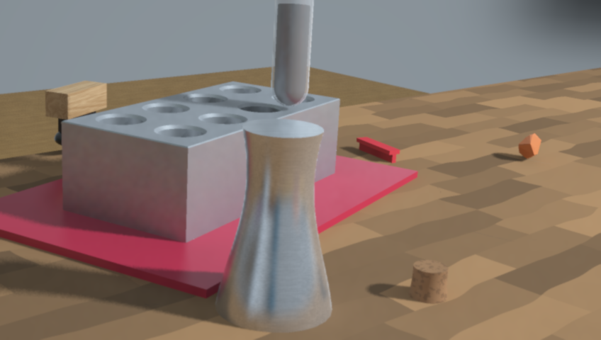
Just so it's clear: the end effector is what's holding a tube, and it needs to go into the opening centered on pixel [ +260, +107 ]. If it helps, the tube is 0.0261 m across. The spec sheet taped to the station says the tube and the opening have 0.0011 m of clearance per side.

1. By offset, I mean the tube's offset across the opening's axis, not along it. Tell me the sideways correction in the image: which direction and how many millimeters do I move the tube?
Left, 20 mm
